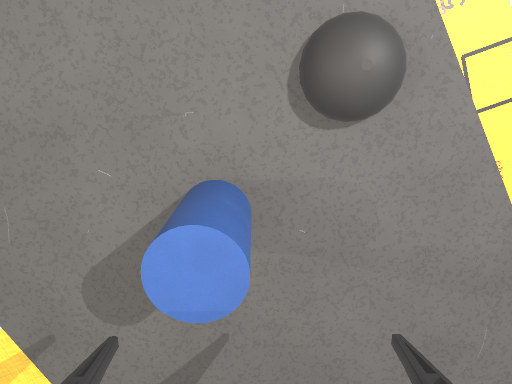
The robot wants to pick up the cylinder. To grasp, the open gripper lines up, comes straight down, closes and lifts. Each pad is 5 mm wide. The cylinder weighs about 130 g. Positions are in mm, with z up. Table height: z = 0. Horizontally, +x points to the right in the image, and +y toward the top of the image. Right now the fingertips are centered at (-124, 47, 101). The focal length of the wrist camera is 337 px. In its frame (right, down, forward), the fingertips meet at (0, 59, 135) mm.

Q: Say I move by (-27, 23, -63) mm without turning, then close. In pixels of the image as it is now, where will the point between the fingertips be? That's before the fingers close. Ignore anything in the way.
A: (206, 228)

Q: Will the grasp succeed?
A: Yes

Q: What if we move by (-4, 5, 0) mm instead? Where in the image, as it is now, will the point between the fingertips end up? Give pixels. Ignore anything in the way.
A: (246, 328)

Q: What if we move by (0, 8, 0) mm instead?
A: (255, 322)
